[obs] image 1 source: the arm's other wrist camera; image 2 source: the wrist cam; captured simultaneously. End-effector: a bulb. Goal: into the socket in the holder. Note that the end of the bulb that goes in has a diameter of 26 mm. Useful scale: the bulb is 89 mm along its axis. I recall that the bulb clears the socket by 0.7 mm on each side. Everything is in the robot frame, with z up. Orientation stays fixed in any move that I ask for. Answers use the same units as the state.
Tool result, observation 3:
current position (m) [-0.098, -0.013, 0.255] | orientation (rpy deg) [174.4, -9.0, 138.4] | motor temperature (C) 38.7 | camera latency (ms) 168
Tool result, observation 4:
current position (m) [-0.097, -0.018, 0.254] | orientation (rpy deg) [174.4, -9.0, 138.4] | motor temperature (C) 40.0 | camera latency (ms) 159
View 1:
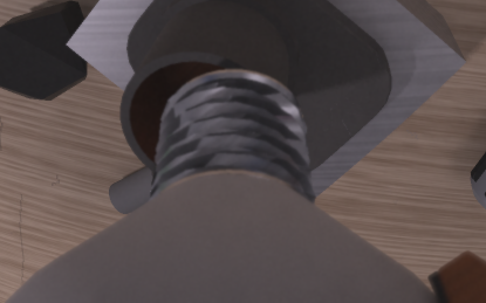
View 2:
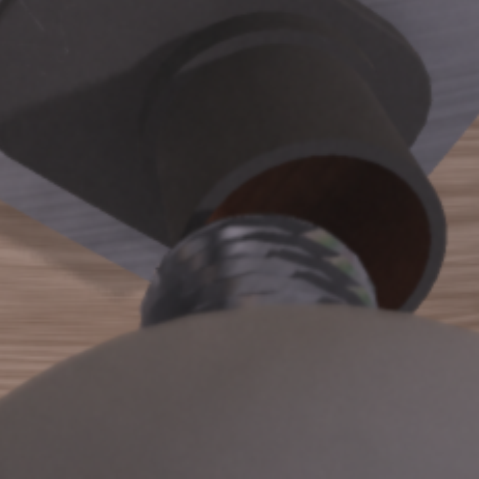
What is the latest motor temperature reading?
40.0 C
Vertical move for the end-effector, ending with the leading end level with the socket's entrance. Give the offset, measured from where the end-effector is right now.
[0.000, 0.000, -0.004]
